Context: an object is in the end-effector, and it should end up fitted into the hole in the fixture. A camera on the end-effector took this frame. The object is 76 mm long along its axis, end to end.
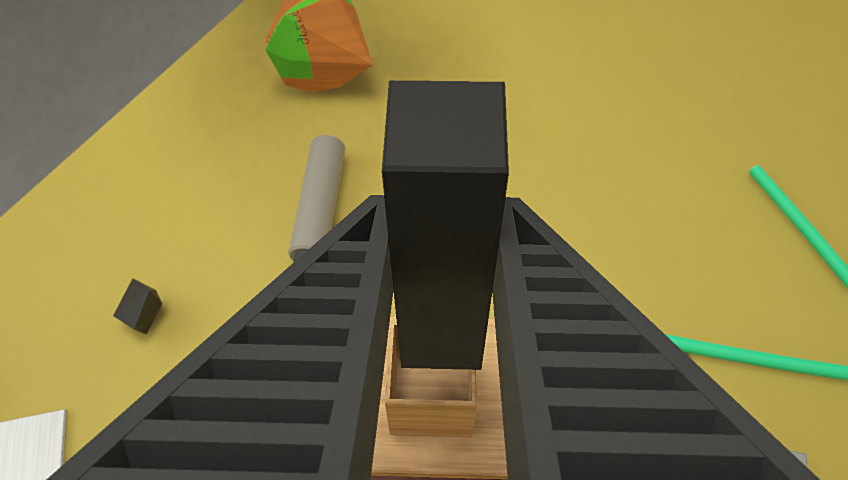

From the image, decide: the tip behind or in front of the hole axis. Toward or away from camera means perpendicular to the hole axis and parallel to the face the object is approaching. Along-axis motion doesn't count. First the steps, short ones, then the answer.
Tip at (441,333), hole at (431,361)
Gap along the axis ≈ 24.4 mm
Pushed straight in, it lands at (441,372)
Its miss has a component of 10.9 px toward the viewer
Scale that way ≈ 3.4 px/mm
Offset = 10.9 / 3.4 = 3.2 mm
So: In front

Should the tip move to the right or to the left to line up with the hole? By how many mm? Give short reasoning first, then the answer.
Tip at (441,333), hole at (431,361)
Gap along the axis ≈ 24.4 mm
Pushed straight in, it lands at (441,372)
Its miss has a component of 9.6 px to the right
Scale that way ≈ 3.64 px/mm
Offset = 9.6 / 3.64 = 2.6 mm
So: Left, 2.6 mm

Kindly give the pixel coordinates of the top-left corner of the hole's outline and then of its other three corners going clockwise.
(393,324), (471,326), (471,400), (389,398)

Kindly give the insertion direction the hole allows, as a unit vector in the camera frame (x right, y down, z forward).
[0.01, 0.55, 0.84]

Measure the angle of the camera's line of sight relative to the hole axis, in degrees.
24 degrees

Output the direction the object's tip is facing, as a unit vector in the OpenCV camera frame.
[0.01, 0.55, 0.84]

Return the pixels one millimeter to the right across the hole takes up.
3.6

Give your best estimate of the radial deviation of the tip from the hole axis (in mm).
4.2 mm
